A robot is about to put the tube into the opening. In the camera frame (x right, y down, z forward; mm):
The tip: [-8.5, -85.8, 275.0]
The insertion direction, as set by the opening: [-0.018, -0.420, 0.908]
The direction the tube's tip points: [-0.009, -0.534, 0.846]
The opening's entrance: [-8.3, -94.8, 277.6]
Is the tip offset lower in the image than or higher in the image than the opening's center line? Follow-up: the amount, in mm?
7 mm lower
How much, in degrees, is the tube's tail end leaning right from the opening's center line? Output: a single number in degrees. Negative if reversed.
-1
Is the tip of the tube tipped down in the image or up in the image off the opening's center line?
Up
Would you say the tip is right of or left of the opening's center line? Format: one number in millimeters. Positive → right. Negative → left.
0
